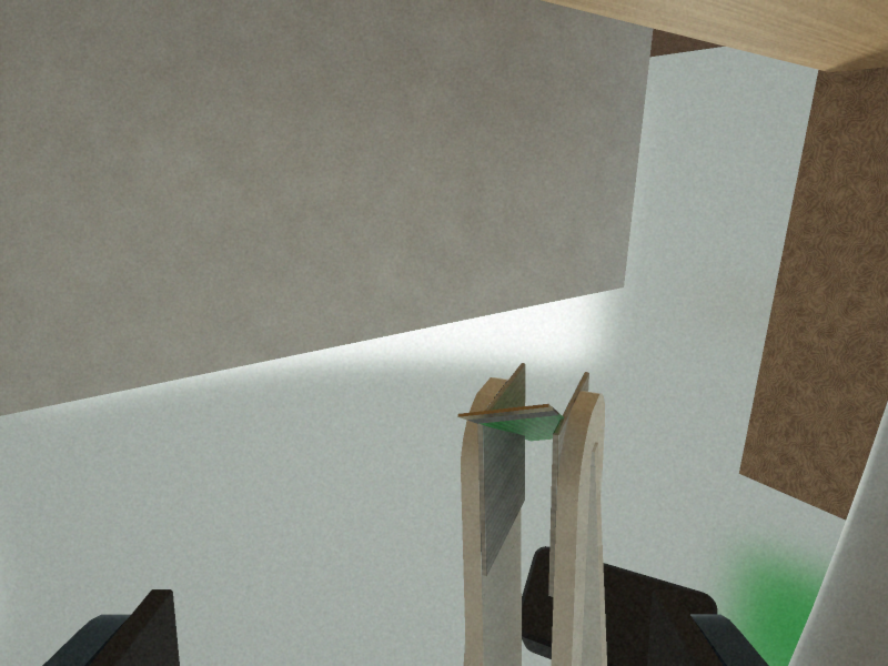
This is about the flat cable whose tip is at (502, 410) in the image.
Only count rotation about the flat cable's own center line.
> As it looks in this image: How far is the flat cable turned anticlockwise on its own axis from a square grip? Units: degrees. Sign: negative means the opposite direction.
+16
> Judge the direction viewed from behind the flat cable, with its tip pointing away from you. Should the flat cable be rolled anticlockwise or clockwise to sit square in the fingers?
Anticlockwise
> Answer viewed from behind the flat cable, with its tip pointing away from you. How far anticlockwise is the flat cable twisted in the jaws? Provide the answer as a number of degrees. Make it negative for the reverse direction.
-16
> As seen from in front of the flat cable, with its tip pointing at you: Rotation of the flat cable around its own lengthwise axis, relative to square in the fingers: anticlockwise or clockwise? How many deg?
Anticlockwise, 16 degrees
